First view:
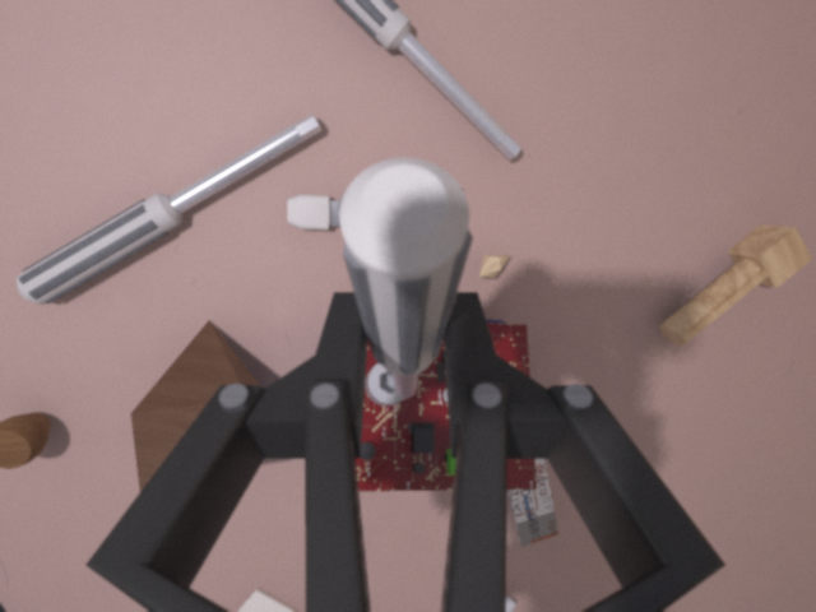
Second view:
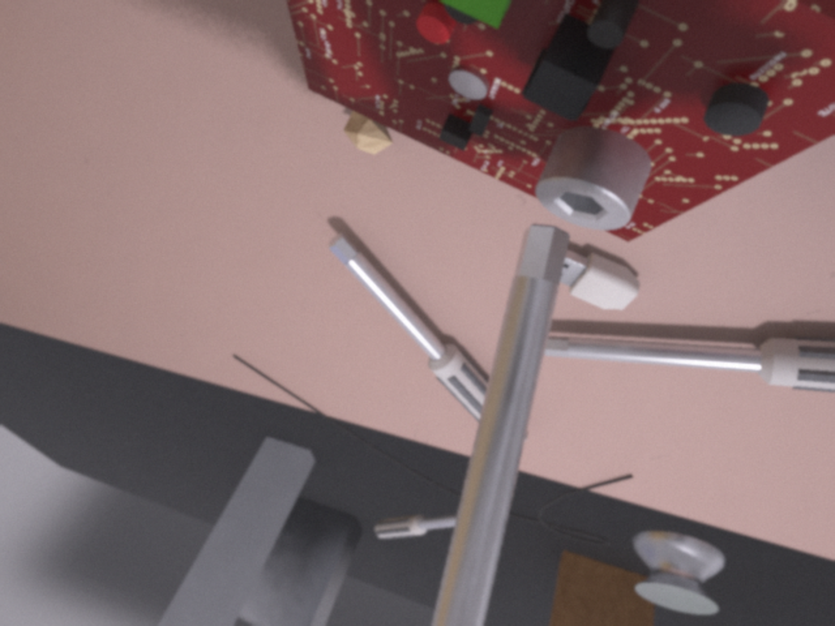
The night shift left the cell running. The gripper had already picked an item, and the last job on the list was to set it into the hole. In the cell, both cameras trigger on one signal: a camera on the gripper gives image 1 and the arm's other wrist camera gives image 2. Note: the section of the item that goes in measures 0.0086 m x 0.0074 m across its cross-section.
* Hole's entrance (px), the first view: (390, 381)
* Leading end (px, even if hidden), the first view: (405, 389)
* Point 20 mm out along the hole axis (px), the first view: (399, 375)
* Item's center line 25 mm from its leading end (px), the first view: (405, 379)
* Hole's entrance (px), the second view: (580, 206)
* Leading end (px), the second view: (547, 230)
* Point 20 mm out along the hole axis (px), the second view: (540, 298)
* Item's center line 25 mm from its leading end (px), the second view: (517, 362)
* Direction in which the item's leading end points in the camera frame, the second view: [0.24, -0.97, 0.09]
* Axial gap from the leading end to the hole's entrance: 9 mm
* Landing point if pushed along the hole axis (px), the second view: (565, 188)
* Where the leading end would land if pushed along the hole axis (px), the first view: (401, 391)
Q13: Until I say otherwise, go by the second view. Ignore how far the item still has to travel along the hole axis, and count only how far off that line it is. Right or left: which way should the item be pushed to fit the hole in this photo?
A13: It should be pushed to the right.
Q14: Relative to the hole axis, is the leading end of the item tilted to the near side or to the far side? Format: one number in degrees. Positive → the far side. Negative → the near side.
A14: -5
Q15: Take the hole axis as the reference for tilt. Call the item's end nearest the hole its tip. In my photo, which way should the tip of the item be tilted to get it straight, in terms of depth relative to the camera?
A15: Away from the camera
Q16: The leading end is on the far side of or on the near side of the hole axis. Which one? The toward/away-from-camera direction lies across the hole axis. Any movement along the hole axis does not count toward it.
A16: Near side
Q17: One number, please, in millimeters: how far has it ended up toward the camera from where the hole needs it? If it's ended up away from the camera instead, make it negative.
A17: +5 mm
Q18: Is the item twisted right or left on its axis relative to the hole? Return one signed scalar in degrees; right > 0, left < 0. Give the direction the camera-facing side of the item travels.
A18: 0
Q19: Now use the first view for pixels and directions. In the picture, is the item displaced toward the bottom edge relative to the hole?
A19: Yes
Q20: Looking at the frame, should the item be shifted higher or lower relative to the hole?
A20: Higher
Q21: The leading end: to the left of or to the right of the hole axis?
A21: Right
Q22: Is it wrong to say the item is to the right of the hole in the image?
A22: No
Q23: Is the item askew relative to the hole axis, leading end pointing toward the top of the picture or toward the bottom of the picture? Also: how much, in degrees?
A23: 2° down
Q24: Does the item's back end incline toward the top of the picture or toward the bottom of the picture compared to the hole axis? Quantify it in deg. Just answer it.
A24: 2° up
